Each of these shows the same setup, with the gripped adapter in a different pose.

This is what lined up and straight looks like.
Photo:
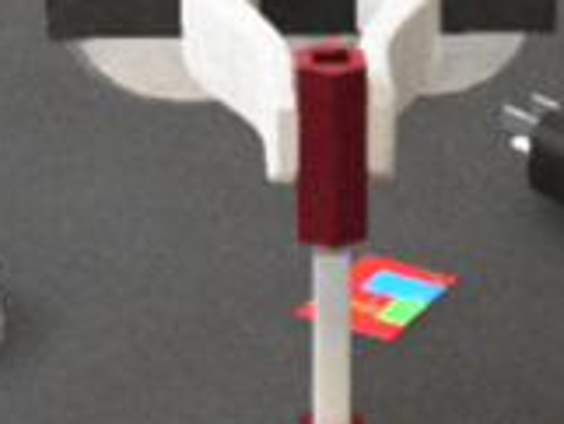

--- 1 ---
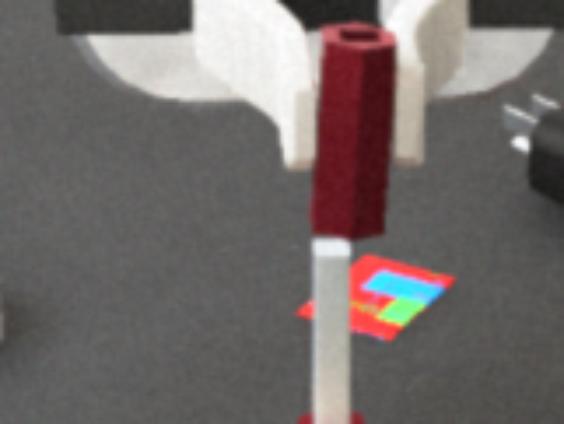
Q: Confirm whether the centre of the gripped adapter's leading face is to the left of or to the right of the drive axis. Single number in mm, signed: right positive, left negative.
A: +2.6
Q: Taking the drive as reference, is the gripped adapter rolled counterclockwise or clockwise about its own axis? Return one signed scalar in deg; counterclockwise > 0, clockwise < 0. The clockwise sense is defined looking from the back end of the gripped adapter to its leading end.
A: 0
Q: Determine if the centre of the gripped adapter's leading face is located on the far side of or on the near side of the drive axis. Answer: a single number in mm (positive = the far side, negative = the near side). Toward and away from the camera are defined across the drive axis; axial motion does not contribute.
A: -18.5
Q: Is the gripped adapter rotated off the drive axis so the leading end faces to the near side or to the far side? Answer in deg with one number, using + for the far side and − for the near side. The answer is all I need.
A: -5

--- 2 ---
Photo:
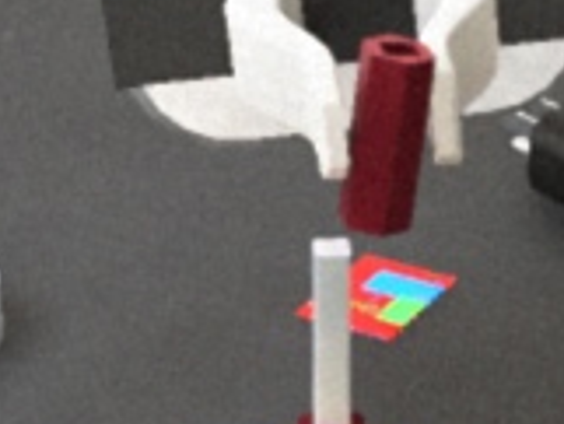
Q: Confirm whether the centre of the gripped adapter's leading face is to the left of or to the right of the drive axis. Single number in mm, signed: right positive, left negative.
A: +7.6
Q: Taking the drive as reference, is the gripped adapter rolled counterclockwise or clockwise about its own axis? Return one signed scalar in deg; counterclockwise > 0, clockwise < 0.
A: +8
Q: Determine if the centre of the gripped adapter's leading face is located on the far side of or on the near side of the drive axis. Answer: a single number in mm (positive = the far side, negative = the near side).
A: +8.1
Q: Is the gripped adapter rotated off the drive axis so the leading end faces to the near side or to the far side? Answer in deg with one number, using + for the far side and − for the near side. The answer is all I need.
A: -3
